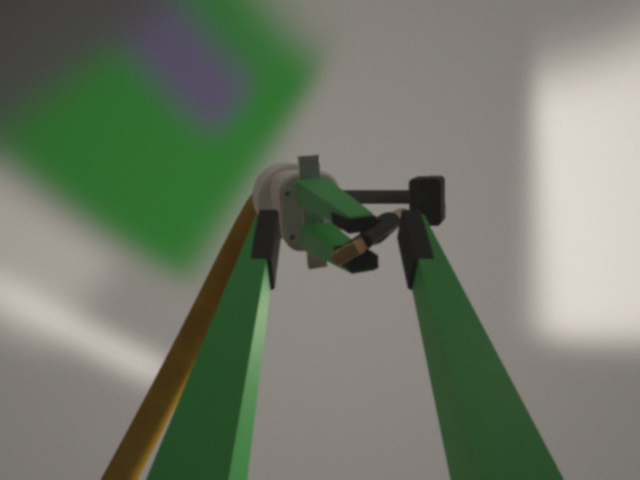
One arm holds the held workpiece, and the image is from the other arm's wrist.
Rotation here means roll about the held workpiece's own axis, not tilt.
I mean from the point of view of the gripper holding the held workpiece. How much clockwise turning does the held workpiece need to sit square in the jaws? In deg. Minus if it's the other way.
-29

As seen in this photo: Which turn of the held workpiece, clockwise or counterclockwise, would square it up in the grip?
clockwise

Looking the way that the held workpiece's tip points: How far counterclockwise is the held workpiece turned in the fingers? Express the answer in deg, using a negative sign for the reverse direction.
-29

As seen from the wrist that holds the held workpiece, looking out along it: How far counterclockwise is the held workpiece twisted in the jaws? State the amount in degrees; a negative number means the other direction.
-29
